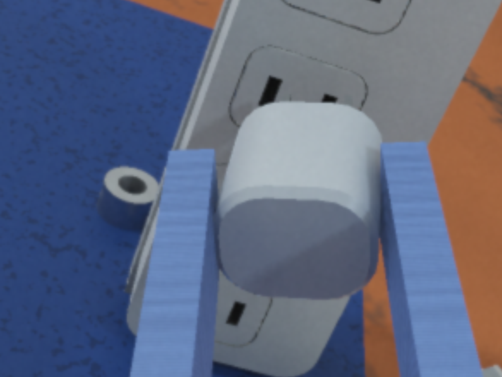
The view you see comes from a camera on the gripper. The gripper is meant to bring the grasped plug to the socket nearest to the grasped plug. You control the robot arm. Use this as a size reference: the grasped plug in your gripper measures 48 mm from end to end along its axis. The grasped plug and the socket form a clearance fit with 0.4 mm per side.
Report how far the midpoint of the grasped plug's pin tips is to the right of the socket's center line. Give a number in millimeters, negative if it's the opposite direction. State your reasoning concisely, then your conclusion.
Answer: Tip at x=318, y=106, socket at x=297, y=101
Gap along the axis ≈ 6.7 mm
Pushed straight in, it lands at x=317, y=90
Its miss has a component of 20.1 px to the right
Scale that way ≈ 4.61 px/mm
Offset = 20.1 / 4.61 = 4.4 mm
Final answer: 4.4
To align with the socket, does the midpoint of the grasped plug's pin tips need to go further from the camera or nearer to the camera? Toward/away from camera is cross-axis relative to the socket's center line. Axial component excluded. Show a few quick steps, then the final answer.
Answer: Tip at x=318, y=106, socket at x=297, y=101
Gap along the axis ≈ 6.7 mm
Pushed straight in, it lands at x=317, y=90
Its miss has a component of 11.1 px nearer to the camera
Scale that way ≈ 4.01 px/mm
Offset = 11.1 / 4.01 = 2.8 mm
Final answer: Further
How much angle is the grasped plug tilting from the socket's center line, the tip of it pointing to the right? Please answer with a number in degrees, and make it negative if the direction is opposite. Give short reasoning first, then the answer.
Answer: Tip at x=318, y=106
30 mm back along its center line: x=304, y=188
If it were straight, that would be at x=319, y=189
The difference has a component of 15.3 px to the left
At about 5.51 px/mm, that's 15.3 / 5.51 = 2.8 mm
Its back end leans asin(2.8 / 30) = 5° that way, so its tip points to the right
Final answer: 5
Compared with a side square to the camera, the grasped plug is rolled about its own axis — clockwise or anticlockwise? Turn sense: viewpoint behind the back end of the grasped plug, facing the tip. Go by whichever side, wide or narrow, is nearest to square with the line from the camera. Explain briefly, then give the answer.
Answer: Across its tip, its midline runs from x=284, y=105 to x=352, y=107
Square to the camera, that would run from x=284, y=100 to x=351, y=111
So it's rolled about 9° anticlockwise
Final answer: Anticlockwise
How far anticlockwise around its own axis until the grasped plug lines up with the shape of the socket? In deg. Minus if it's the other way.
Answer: -21
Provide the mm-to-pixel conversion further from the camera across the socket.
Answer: 4.0
